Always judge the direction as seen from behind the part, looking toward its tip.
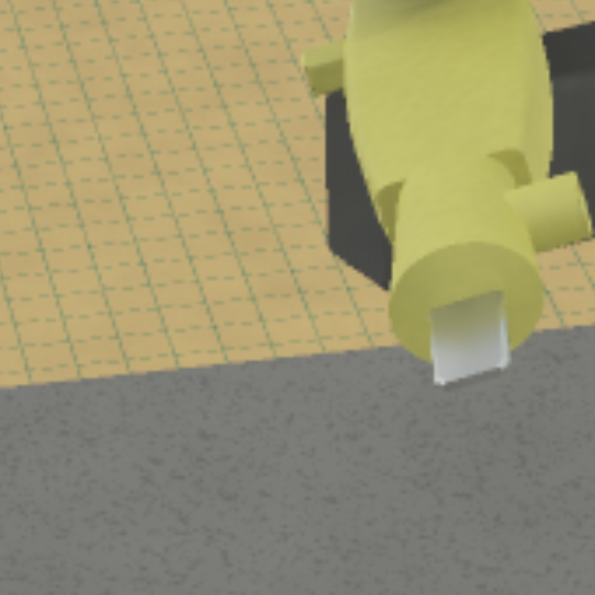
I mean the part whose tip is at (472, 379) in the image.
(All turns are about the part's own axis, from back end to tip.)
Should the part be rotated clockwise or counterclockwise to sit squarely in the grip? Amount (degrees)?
counterclockwise, 18 degrees
